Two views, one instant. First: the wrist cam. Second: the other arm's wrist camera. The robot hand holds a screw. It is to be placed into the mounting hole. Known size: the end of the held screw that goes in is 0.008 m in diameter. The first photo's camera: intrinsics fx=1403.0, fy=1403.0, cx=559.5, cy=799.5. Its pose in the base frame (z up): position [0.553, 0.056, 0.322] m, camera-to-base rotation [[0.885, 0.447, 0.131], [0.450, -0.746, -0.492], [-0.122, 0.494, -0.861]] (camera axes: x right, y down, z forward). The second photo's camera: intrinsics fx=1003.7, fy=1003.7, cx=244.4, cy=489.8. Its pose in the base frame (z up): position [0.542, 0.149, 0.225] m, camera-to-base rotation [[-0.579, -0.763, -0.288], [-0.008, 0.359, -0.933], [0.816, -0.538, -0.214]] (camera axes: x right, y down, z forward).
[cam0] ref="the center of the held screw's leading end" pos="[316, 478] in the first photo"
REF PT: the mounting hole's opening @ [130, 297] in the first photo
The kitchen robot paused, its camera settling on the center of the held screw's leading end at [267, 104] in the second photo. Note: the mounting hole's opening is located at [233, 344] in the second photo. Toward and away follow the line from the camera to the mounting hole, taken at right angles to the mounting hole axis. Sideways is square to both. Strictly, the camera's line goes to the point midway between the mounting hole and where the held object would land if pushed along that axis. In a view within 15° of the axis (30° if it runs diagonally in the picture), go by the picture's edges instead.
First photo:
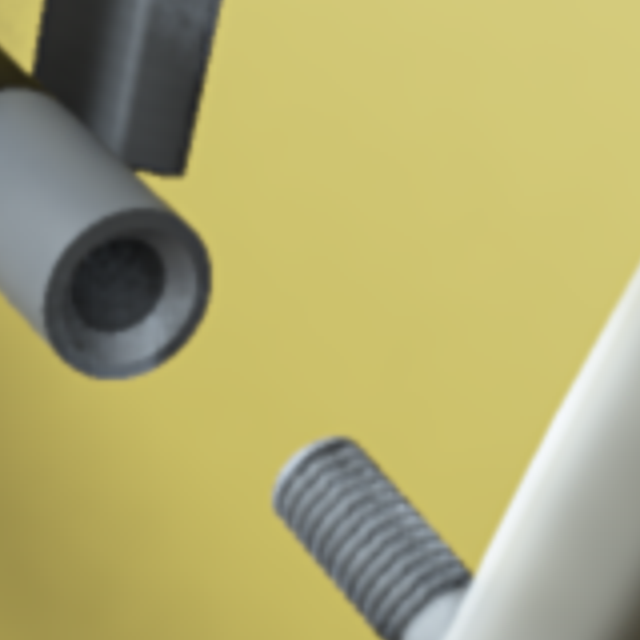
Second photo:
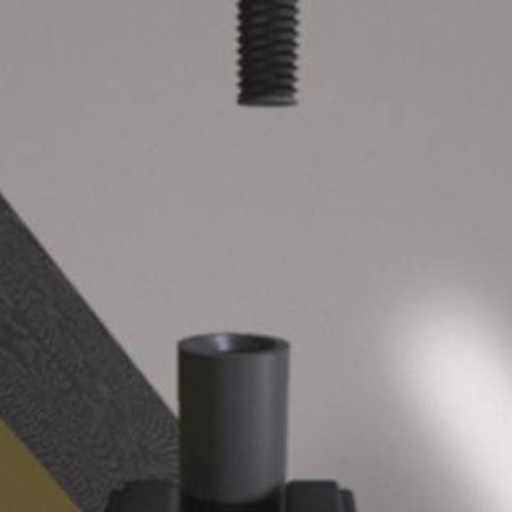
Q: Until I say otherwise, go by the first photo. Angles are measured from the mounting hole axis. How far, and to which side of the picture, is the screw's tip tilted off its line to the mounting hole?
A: 4° to the right

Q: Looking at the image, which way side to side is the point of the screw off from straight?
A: Right

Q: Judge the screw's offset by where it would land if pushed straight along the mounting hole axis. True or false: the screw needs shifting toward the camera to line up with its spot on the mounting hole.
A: False

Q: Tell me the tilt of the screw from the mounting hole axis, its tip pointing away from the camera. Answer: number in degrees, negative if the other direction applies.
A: -3

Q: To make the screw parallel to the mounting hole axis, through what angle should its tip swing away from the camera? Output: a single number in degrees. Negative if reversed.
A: +3
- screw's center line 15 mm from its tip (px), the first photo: [437, 619]
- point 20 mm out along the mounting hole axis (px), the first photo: [263, 431]
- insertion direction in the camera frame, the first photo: [-0.64, -0.66, 0.39]
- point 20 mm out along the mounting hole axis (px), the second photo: [235, 192]
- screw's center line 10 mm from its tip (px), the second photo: [267, 16]
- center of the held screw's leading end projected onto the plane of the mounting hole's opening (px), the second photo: [262, 348]
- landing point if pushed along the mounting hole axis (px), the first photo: [99, 259]

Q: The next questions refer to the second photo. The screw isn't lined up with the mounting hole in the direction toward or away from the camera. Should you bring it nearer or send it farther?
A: Farther
